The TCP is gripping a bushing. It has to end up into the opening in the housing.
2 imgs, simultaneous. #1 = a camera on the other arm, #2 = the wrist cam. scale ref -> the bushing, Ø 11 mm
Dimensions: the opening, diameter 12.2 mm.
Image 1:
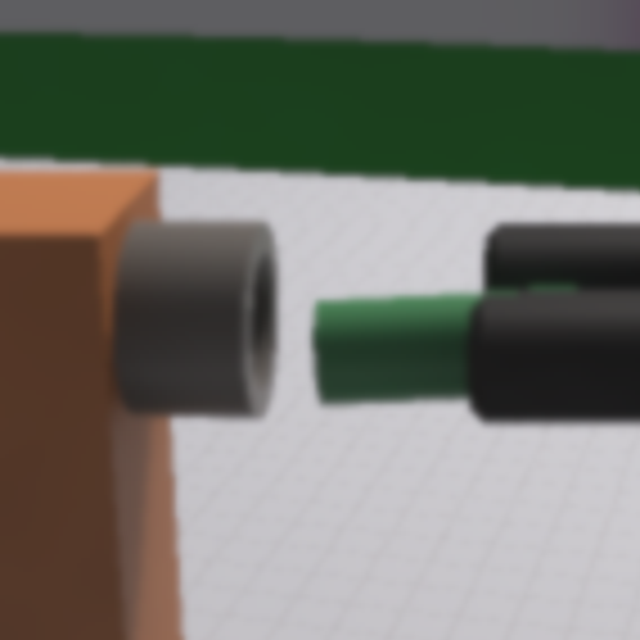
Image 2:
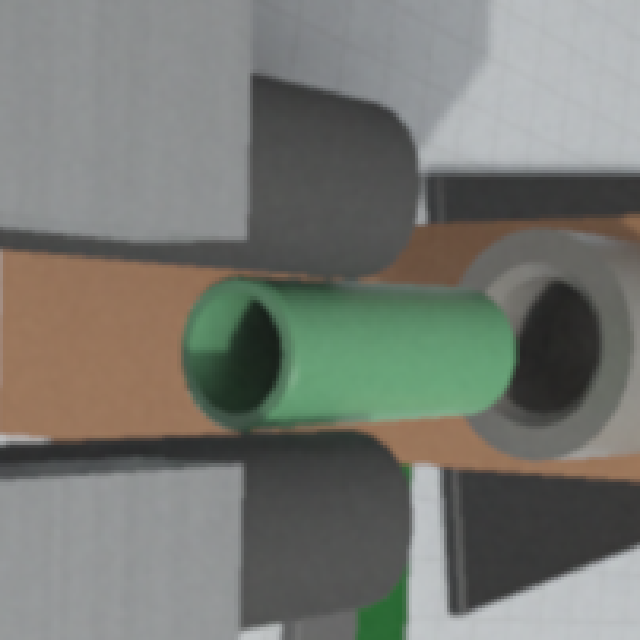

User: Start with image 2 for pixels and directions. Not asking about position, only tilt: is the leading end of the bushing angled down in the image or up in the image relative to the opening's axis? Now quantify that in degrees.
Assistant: Up, 1°
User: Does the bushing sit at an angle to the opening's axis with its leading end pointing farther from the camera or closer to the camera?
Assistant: Farther
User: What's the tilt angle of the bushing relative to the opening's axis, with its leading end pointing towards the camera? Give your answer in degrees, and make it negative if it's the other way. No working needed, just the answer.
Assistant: -4
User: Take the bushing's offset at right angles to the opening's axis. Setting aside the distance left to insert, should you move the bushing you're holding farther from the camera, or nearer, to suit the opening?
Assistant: Nearer
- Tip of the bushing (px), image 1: [320, 353]
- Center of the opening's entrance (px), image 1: [263, 320]
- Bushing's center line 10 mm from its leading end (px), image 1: [416, 348]
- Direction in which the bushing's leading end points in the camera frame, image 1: [-0.98, 0.05, 0.17]
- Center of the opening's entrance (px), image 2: [534, 344]
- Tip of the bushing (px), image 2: [460, 351]
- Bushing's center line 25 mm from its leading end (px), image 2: [254, 353]
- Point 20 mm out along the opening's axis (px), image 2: [378, 339]
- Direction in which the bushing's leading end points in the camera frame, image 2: [0.45, -0.01, 0.89]
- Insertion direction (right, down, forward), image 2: [0.52, 0.01, 0.86]
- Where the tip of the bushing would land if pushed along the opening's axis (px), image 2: [502, 352]
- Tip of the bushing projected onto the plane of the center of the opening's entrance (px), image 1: [265, 351]
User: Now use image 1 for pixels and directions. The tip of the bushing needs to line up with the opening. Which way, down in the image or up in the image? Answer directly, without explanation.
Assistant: Up
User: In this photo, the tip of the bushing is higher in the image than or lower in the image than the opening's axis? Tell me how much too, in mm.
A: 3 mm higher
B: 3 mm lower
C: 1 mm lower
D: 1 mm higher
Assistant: B
